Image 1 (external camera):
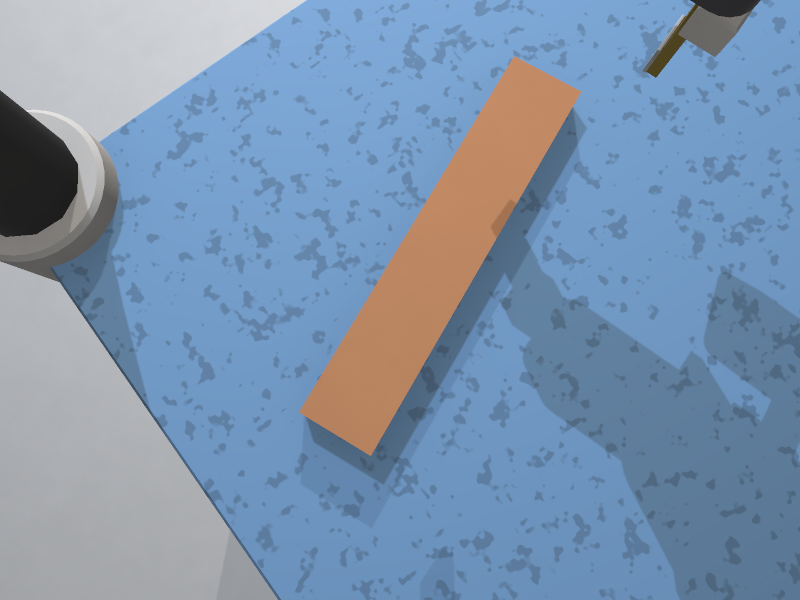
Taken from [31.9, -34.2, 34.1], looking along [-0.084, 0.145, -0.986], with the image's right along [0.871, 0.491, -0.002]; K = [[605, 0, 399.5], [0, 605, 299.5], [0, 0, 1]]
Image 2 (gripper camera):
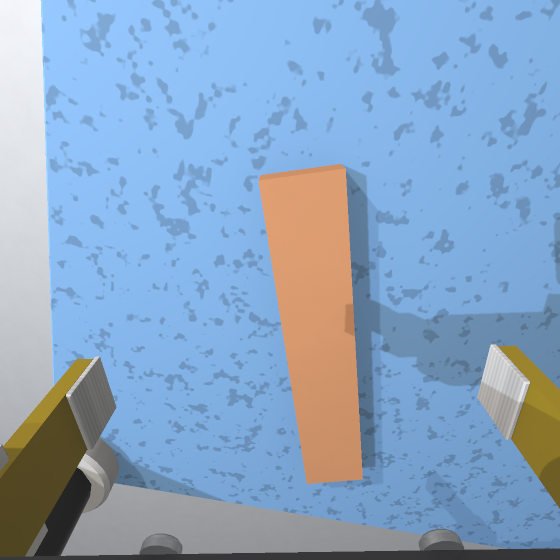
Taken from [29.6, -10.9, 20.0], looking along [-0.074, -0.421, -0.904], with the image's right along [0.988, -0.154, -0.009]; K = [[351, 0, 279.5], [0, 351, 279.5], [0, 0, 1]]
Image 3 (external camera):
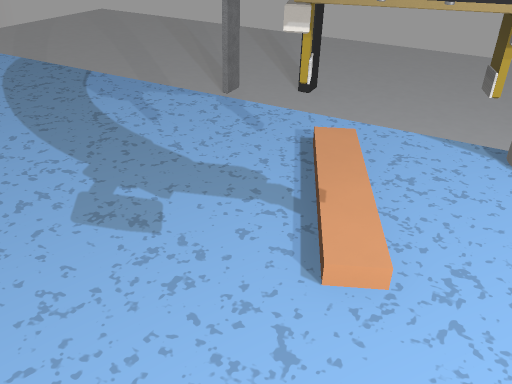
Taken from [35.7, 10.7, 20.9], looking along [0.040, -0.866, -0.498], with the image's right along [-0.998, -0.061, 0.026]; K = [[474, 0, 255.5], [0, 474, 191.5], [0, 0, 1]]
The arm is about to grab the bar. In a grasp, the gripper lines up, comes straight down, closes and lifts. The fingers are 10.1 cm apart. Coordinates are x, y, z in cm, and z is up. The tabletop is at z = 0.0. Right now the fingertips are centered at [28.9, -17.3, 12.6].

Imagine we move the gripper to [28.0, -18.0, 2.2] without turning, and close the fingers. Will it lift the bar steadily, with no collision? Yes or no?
No
